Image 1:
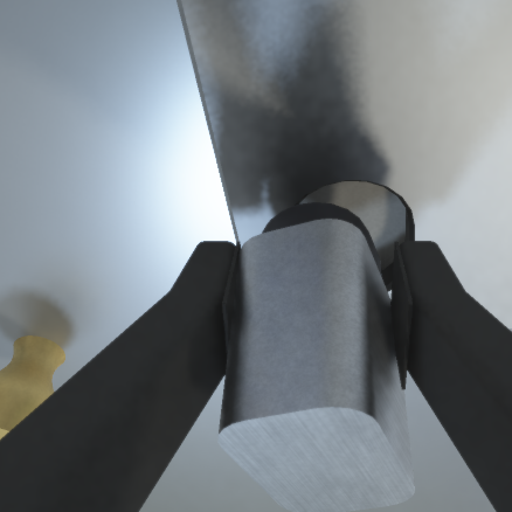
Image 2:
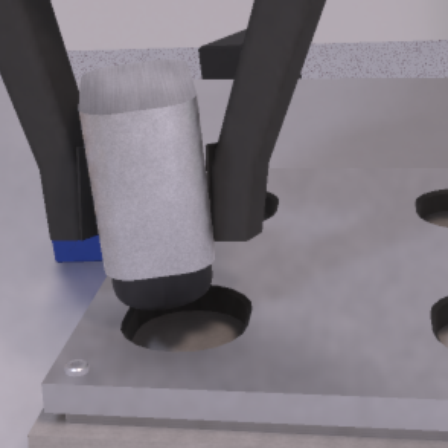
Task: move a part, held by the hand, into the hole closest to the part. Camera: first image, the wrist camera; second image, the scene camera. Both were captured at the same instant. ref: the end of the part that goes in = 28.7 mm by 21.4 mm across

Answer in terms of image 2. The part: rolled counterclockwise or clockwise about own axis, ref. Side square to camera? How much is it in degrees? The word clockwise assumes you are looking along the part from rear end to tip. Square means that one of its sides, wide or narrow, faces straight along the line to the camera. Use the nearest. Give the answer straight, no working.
0.4° clockwise

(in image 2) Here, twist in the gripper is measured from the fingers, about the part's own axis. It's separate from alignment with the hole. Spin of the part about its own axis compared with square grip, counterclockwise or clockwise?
Counterclockwise

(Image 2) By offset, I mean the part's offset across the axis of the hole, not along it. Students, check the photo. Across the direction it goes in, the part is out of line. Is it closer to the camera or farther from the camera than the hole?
Farther

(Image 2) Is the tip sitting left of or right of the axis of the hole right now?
Left

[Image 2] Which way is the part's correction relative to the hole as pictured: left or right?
Right

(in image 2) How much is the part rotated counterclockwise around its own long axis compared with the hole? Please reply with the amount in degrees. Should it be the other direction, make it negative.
13.5

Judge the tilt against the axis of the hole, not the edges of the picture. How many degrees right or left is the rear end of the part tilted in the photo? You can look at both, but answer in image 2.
3.9° left.

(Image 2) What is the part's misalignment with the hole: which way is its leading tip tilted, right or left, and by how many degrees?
Right, 3.9 degrees

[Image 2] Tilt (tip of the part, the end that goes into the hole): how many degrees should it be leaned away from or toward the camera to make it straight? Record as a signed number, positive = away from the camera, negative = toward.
-4.1°
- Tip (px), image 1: (321, 252)
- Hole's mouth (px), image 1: (350, 246)
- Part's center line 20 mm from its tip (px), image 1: (322, 336)
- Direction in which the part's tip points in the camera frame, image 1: [0.00, -0.73, 0.69]
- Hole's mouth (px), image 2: (187, 315)
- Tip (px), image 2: (162, 279)
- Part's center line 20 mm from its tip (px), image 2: (151, 194)
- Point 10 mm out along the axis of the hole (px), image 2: (185, 271)
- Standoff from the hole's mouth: 6.2 mm
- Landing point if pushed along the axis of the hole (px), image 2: (164, 305)
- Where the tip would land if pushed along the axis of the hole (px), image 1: (320, 232)

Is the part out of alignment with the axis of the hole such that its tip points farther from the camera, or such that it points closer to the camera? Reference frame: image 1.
Closer

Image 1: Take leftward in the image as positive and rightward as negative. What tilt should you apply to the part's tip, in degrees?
3.0°
